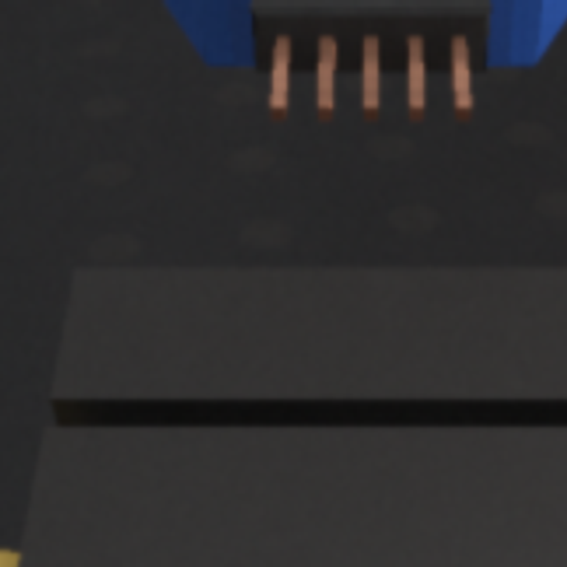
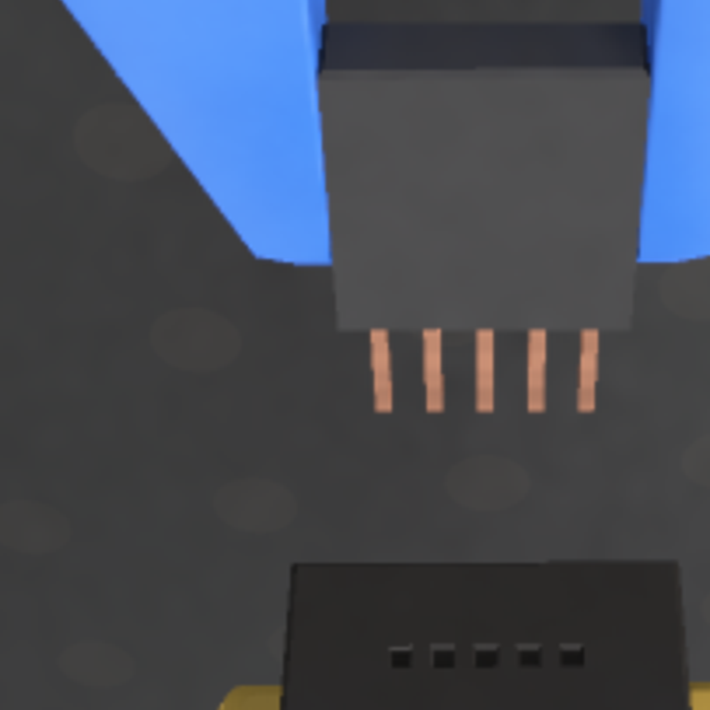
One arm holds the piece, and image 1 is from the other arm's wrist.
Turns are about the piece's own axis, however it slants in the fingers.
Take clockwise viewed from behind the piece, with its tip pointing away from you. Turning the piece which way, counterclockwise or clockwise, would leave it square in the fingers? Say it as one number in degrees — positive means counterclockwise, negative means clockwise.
0
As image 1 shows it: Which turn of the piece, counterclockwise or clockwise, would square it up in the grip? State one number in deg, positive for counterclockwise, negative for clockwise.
0
